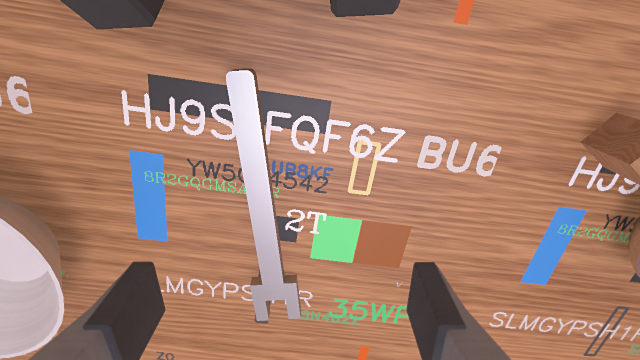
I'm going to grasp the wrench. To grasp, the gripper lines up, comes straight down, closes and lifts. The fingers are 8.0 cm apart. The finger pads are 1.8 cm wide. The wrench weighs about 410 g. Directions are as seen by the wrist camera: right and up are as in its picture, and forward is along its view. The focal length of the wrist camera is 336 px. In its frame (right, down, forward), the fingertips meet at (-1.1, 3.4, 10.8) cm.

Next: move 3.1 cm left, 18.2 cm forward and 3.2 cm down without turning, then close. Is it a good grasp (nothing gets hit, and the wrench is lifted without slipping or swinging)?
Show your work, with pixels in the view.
Open fingertips: (224, 256) and (317, 256)
Their height above the table: 0.7 cm
Way in: clear.
The fingers overlap it by 0.4 cm from their tips.
Width at the pads: 2.0 cm
Once gripped, the pads press on it head-on.
Weight: about 410 g
Center of mass: (264, 224), 3.2 cm horizontally from the middle of where it's gripped
The pads can hold that.
Answer: Yes.
